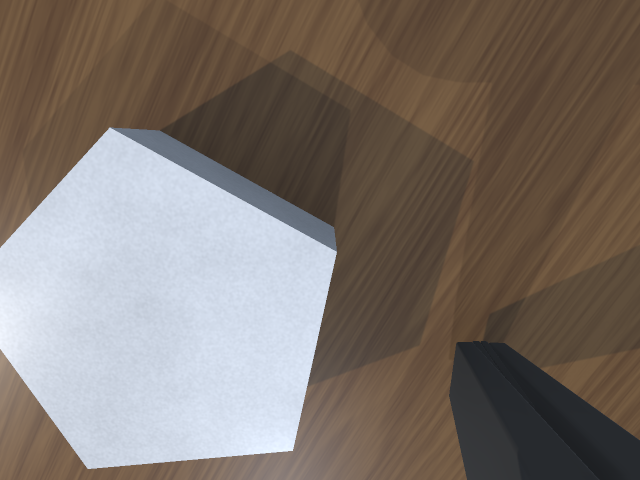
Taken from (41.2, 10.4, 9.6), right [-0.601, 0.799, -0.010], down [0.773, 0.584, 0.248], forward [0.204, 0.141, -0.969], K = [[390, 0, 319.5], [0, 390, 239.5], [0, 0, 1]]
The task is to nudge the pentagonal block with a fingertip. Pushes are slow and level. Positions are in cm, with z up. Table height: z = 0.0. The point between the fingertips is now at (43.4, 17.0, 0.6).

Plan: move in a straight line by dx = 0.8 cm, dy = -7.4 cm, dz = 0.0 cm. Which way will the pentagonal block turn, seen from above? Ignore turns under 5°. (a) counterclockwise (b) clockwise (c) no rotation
a
